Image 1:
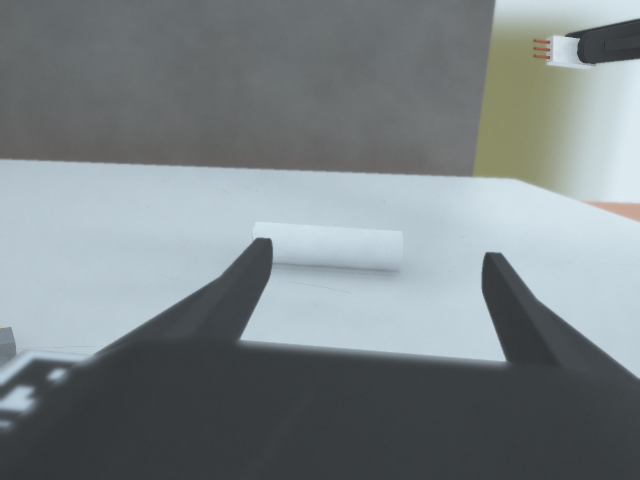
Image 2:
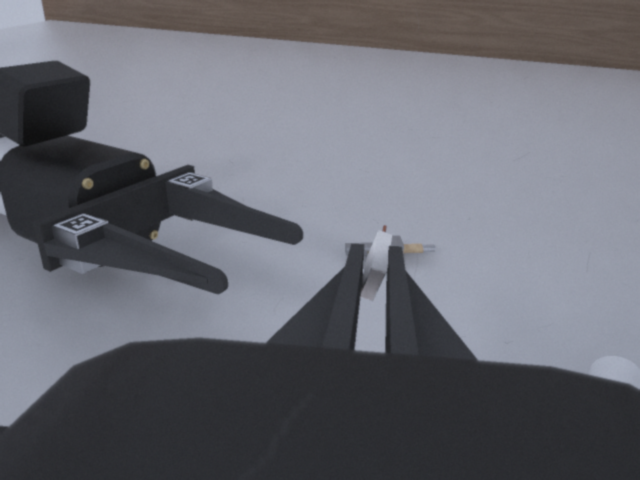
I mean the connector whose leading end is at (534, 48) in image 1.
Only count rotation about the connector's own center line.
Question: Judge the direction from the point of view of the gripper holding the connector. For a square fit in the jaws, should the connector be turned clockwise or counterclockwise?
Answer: counterclockwise
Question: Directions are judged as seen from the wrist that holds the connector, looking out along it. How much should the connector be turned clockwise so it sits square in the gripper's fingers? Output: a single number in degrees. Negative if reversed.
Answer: -17.3
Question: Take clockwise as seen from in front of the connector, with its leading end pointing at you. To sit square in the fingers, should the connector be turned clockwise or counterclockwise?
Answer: clockwise
